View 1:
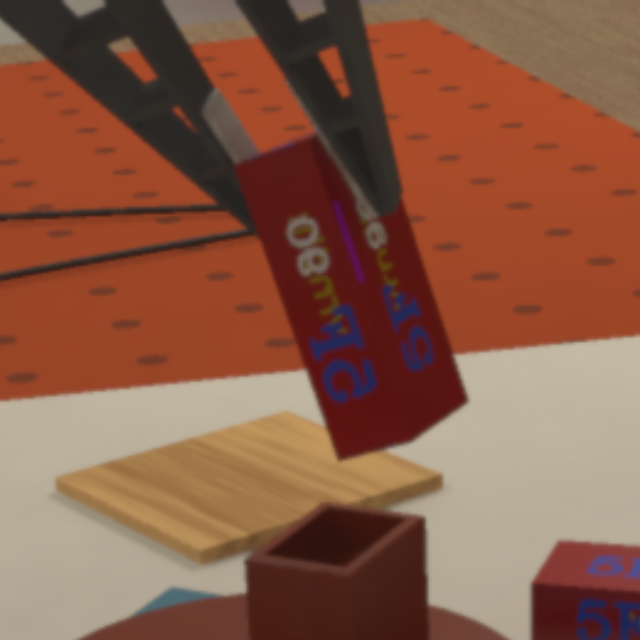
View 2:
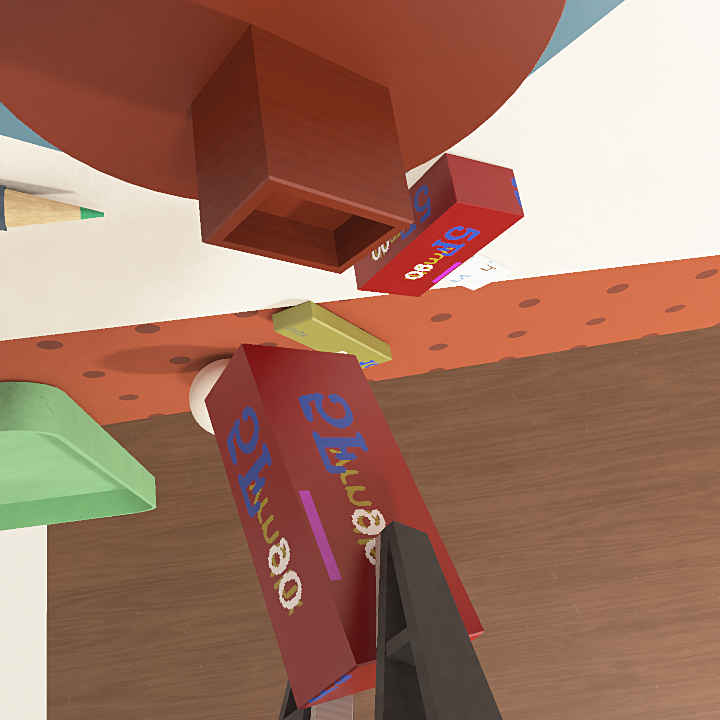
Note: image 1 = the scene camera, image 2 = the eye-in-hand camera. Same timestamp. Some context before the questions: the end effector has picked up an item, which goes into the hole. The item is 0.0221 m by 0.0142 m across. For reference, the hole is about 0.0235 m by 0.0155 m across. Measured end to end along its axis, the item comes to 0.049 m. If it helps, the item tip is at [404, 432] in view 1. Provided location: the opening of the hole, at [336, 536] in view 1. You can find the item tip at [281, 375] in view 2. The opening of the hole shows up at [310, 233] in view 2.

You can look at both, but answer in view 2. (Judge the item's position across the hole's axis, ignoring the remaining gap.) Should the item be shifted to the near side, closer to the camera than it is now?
Yes

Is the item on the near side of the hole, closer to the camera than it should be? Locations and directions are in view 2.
No

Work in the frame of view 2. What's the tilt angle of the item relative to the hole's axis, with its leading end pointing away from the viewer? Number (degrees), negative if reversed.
15

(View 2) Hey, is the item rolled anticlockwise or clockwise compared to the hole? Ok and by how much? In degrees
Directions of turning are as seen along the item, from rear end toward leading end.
anticlockwise, 1 deg

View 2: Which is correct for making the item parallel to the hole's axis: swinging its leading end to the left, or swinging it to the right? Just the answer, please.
right

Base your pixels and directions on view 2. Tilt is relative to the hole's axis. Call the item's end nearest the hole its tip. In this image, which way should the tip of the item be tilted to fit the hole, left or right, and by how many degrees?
Right, 13 degrees
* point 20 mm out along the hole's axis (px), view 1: [331, 422]
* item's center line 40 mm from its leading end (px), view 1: [322, 192]
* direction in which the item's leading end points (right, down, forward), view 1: [0.34, 0.89, 0.30]
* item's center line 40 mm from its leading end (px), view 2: [369, 604]
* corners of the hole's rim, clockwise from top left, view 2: [222, 240], [274, 190], [395, 226], [338, 267]
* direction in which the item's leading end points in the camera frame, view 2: [-0.36, -0.77, 0.53]
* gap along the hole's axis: 19.8 mm
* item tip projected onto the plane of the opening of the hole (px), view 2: [269, 269]
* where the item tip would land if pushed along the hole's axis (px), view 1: [408, 545]
